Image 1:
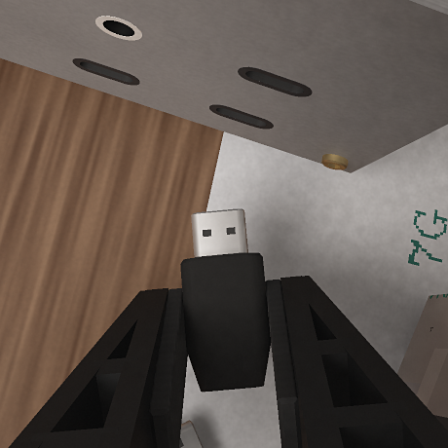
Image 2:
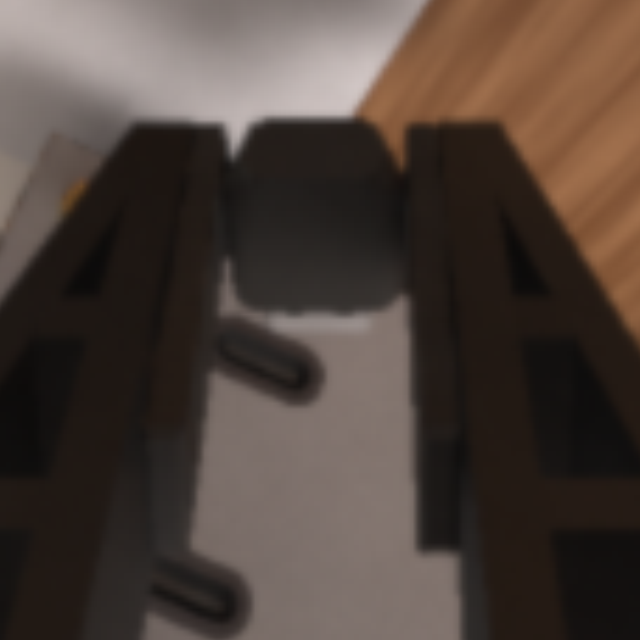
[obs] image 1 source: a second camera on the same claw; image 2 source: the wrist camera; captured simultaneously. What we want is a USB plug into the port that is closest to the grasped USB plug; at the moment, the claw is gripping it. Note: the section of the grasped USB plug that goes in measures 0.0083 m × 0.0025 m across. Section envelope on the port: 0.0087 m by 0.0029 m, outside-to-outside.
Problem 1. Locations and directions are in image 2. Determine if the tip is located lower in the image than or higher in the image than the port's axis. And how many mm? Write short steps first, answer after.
Tip at [319, 317], port at [264, 360]
Gap along the axis ≈ 16.6 mm
Pushed straight in, it lands at [258, 381]
Its miss has a component of 21.5 px down in the image
Scale that way ≈ 12.39 px/mm
Offset = 21.5 / 12.39 = 1.7 mm
Final answer: lower, 1.7 mm
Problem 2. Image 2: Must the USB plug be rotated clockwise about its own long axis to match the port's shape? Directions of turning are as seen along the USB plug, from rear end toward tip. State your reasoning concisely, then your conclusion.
Across its tip, its midline runs from [266, 317] to [373, 317]
Matched to the port, that would run from [269, 302] to [371, 332]
So it's rolled about 17° counterclockwise
Final answer: yes
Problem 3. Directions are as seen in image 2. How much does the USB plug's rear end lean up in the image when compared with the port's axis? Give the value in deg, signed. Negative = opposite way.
+5
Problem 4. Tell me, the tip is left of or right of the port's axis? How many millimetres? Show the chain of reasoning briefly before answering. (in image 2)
Tip at [319, 317], port at [264, 360]
Gap along the axis ≈ 16.6 mm
Pushed straight in, it lands at [258, 381]
Its miss has a component of 5.3 px left
Scale that way ≈ 11.59 px/mm
Offset = 5.3 / 11.59 = 0.5 mm
Final answer: left, 0.5 mm
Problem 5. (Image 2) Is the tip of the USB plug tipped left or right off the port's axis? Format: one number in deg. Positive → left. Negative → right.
-19
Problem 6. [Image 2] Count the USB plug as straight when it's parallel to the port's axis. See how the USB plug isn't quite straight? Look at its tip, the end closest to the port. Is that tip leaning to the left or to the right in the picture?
Right
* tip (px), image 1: [217, 211]
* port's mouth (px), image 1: [241, 116]
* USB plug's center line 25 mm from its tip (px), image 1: [231, 379]
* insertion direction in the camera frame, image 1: [0.25, -0.92, 0.29]
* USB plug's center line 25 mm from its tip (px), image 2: [313, 156]
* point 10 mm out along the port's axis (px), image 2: [300, 322]
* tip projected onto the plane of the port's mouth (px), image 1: [243, 113]
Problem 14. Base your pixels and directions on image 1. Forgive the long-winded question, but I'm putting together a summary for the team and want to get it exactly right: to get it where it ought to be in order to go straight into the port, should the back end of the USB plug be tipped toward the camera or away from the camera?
Toward
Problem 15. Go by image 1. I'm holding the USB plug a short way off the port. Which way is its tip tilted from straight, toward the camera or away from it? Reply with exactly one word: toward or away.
toward
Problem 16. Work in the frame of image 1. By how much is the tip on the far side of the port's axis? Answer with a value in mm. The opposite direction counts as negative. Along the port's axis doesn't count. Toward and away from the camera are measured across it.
-1.8
